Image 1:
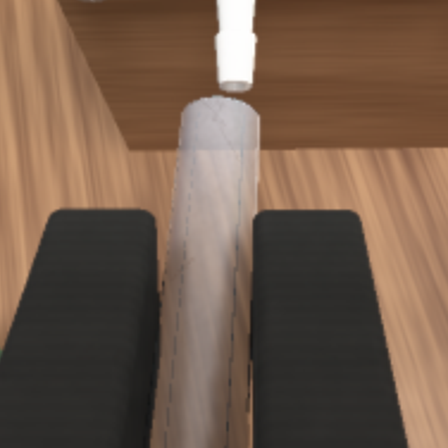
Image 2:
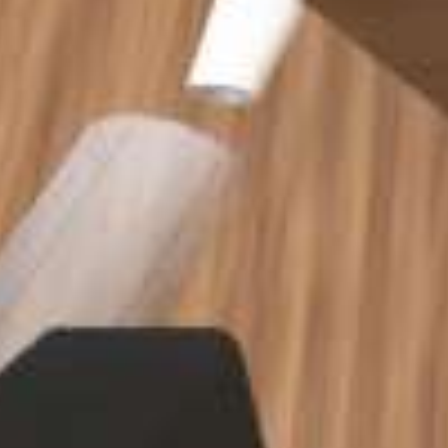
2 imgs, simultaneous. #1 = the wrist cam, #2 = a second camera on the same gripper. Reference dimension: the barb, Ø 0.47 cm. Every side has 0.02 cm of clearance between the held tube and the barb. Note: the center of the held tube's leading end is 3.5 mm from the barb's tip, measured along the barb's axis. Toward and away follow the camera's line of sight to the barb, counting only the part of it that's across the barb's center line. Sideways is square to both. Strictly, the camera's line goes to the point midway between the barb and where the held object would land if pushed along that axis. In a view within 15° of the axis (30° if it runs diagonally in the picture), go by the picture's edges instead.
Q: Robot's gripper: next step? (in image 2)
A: Swing the held tube's rear end 8 degrees right and 7 degrees farther from the camera, pivoting on its leading end. Move the held tube 1.2 mm right and 1.0 mm closer to the camera. Then guide it straight on.
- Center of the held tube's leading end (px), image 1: [221, 116]
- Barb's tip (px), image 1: [235, 85]
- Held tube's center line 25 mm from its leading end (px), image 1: [201, 377]
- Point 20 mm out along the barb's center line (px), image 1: [234, 283]
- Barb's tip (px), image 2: [222, 94]
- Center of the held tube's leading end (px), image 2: [172, 152]
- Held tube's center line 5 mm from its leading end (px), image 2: [119, 233]
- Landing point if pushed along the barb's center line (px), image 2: [197, 94]
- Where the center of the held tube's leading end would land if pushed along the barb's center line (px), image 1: [221, 86]
